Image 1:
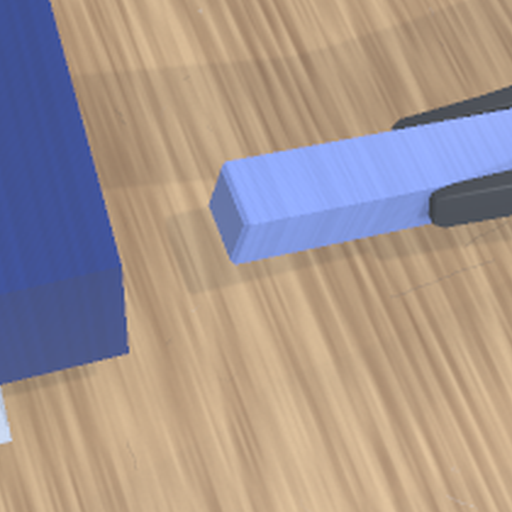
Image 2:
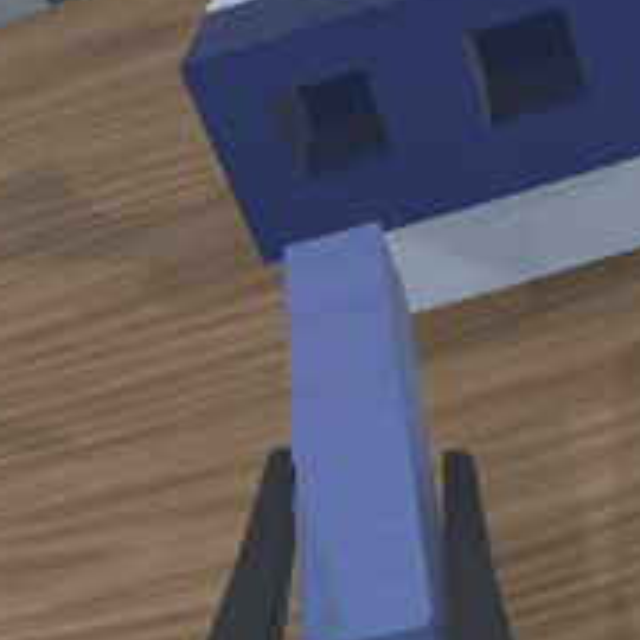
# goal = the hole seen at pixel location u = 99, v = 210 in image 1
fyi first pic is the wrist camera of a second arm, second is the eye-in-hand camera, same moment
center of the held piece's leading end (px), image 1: [225, 214]
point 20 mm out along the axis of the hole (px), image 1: [219, 182]
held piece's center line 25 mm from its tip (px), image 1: [358, 188]
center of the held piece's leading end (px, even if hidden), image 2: [345, 266]
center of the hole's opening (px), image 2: [331, 127]
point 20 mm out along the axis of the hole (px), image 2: [321, 191]
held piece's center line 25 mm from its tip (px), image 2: [358, 401]
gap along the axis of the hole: 0.0213 m
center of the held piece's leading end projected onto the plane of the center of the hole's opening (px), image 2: [354, 192]
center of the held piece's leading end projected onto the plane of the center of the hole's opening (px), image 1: [103, 243]

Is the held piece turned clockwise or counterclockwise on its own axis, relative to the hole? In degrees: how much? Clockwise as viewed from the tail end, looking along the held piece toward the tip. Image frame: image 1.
2° clockwise

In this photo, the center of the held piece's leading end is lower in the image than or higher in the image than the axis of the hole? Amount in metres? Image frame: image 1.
0.0054 m lower

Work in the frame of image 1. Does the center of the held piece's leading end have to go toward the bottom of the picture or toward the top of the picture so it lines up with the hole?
up

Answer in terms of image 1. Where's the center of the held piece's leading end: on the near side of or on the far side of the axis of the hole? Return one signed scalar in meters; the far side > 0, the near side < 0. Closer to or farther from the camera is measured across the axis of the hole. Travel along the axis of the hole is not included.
0.0095

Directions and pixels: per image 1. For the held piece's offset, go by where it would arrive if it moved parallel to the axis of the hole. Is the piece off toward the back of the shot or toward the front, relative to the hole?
Toward the back

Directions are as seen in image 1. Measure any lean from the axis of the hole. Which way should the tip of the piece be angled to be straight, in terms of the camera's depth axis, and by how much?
Away from the camera, 11°

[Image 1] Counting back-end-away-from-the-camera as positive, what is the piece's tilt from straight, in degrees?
11 degrees

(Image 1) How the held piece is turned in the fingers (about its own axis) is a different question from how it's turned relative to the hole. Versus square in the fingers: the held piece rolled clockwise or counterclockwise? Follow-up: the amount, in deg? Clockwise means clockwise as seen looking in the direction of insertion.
16° counterclockwise

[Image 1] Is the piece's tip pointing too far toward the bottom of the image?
No

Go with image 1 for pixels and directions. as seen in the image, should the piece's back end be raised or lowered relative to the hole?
it should be raised.

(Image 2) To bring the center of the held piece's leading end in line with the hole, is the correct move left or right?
left

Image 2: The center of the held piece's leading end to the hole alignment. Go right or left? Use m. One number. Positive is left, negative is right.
0.0045
